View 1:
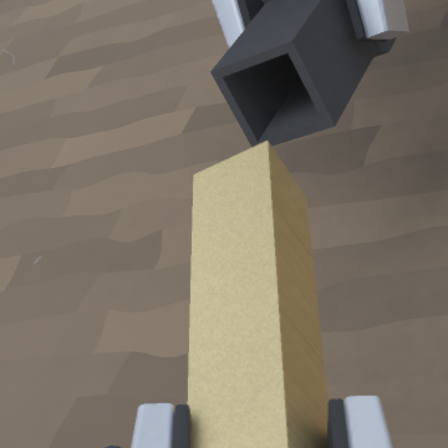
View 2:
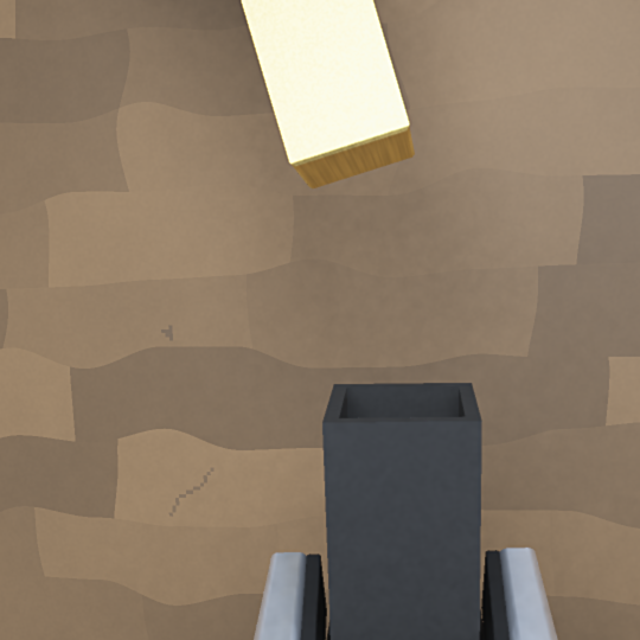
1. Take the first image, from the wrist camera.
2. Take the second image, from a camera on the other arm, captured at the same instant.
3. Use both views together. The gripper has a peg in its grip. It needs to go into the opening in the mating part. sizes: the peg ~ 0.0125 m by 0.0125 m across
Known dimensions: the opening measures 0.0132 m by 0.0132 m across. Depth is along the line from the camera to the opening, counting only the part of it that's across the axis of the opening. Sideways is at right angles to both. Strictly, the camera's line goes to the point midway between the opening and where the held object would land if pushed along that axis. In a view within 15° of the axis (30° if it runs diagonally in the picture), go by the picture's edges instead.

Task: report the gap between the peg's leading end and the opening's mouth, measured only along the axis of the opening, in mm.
26 mm

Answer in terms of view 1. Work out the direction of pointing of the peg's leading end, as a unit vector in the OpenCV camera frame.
[-0.01, -0.68, 0.73]

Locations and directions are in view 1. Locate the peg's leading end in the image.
[250, 185]

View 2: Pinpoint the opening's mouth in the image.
[402, 401]

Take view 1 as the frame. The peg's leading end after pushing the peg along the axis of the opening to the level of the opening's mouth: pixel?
[301, 104]

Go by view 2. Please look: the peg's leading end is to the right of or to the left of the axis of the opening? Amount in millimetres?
Left, 4 mm

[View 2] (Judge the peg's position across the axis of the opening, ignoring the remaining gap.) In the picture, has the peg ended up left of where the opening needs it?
Yes

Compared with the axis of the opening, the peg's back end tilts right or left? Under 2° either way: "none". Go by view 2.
Left

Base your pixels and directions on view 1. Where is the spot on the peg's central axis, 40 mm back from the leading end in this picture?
[259, 391]

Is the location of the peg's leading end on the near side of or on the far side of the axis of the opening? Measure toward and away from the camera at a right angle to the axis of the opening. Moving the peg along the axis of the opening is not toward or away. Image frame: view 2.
Far side

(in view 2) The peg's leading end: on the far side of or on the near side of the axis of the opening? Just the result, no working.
Far side

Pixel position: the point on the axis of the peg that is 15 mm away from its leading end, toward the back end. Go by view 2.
[316, 24]

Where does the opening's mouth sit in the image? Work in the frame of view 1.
[272, 99]

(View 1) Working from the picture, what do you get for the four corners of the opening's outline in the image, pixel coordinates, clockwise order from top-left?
[222, 77], [287, 52], [322, 120], [257, 141]

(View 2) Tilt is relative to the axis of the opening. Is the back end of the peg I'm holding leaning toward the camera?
No.

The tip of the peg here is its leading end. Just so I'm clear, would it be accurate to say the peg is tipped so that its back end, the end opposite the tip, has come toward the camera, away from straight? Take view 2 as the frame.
No

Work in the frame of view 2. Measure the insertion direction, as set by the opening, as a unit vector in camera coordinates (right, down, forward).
[0.02, 0.96, 0.29]

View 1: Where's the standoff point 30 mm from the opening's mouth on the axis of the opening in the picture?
[208, 193]

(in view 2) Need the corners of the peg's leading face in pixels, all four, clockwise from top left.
[291, 166], [410, 128], [415, 156], [310, 190]

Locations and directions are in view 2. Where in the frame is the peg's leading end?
[357, 161]

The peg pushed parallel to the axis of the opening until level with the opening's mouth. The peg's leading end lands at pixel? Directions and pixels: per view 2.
[363, 395]

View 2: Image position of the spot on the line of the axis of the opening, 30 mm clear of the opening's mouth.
[398, 118]

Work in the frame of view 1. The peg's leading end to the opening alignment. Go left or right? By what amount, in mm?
Left, 5 mm

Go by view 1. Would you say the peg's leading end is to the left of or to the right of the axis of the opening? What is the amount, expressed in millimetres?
Right, 5 mm

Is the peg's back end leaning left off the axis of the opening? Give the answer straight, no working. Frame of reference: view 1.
No
